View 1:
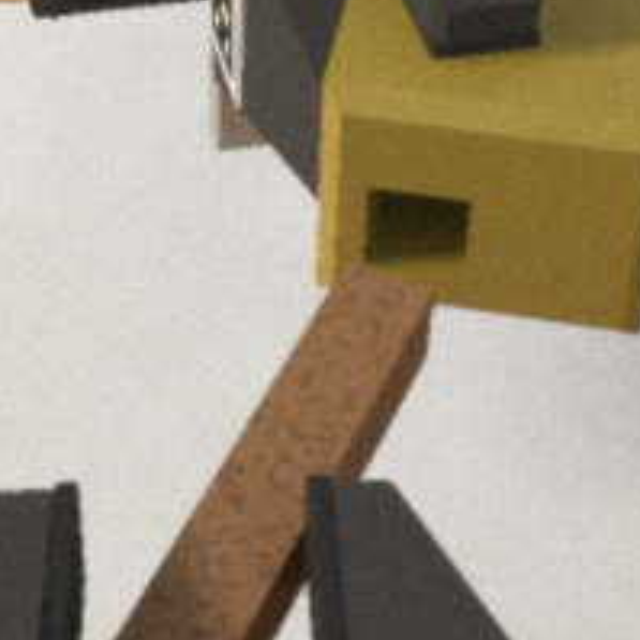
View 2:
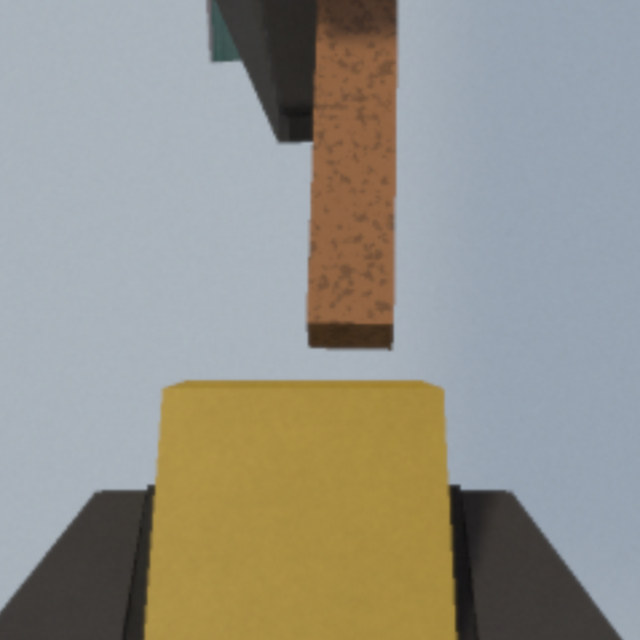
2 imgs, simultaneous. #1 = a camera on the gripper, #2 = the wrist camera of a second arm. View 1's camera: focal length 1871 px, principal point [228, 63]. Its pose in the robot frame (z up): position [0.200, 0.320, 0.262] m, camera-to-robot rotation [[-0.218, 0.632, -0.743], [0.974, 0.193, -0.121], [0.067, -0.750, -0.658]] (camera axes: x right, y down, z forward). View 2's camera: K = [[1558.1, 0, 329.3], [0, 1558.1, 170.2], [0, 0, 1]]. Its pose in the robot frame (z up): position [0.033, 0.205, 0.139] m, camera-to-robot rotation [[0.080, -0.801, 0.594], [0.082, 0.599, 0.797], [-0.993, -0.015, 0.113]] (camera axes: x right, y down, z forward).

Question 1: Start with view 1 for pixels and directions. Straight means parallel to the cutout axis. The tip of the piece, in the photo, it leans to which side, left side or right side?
right
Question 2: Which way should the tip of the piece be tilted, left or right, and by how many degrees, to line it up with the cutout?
Left, 13 degrees
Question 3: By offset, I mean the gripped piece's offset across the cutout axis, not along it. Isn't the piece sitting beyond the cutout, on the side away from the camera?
Yes
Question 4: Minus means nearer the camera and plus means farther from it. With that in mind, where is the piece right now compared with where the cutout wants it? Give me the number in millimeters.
+2.0 mm
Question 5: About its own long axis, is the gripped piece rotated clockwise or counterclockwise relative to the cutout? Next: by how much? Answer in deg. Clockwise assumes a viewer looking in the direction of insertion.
1 degree clockwise
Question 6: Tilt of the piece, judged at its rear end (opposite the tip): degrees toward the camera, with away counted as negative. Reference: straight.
-3°
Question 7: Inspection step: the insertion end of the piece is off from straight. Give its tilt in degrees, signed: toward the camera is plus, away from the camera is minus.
3°
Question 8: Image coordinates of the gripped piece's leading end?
[387, 308]
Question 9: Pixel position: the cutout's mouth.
[416, 233]
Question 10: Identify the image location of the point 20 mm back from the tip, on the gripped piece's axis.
[283, 490]
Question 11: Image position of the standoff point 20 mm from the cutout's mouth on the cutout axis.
[379, 411]
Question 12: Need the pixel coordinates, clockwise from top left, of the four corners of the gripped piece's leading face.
[347, 261], [434, 289], [427, 356], [342, 326]
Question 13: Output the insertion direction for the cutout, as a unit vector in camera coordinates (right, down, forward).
[0.21, -0.57, 0.79]
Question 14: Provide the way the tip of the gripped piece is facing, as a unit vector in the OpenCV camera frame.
[0.43, -0.55, 0.72]
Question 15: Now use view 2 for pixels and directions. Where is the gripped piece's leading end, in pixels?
[350, 336]
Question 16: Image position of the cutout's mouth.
[328, 418]
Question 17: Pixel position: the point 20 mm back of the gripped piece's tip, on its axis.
[355, 123]
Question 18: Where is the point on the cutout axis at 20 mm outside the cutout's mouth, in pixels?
[328, 220]
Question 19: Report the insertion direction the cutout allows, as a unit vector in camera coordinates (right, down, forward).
[0.00, 0.80, -0.60]
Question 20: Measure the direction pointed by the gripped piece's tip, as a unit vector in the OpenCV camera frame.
[-0.03, 0.92, -0.40]
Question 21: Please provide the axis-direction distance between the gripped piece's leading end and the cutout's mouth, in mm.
7.2
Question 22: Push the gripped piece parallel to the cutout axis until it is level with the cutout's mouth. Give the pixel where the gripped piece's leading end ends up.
[351, 412]
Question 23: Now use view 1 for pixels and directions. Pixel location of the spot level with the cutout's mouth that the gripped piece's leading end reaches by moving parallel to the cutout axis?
[400, 249]
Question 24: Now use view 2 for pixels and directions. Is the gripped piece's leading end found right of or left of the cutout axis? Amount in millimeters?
1.9 mm right
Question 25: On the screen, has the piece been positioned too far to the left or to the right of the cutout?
It has been positioned too far to the right.
